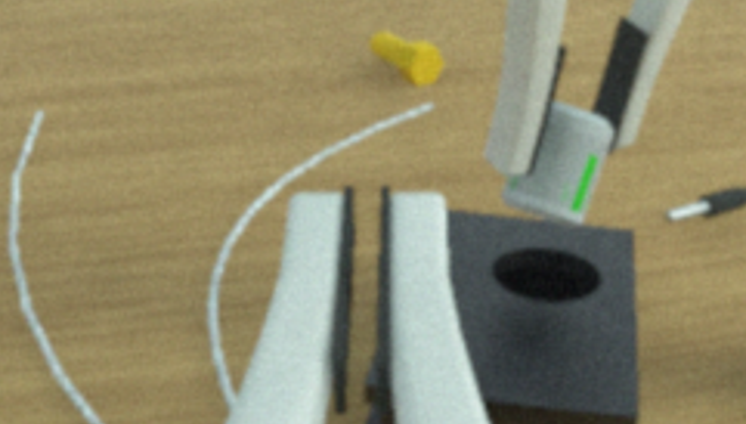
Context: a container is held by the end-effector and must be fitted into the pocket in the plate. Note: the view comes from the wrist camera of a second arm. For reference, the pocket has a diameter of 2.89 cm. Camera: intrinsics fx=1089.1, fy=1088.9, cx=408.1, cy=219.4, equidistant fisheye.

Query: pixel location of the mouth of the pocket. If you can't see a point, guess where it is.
[546, 274]

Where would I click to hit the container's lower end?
[538, 217]

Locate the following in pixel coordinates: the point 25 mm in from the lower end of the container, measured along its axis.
[571, 122]

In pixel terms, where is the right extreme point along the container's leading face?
[571, 228]

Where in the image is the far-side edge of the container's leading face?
[535, 215]

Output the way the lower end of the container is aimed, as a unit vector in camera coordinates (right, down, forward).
[-0.33, 0.94, 0.05]

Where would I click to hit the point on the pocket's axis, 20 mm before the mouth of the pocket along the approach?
[554, 204]

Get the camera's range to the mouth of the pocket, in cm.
28.2 cm

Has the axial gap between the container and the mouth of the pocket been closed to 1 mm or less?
no

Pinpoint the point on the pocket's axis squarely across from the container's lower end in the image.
[553, 213]

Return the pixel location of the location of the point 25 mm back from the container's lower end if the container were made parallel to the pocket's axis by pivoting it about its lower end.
[548, 123]

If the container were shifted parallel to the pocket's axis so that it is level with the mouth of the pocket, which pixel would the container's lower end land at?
[532, 277]

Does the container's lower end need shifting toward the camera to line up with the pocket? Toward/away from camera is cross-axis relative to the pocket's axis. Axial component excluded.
no

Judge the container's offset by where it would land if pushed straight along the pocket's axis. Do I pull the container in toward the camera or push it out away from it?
Push it out away from the camera, 3 mm.

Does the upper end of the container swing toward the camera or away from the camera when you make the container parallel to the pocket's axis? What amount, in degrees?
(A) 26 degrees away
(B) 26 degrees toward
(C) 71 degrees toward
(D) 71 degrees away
B

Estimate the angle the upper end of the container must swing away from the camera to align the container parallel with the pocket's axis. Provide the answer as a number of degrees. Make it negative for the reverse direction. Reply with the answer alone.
-26

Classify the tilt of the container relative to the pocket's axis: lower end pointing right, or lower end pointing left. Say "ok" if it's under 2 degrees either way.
left

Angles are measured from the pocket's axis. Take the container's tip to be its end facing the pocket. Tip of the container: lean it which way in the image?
Right
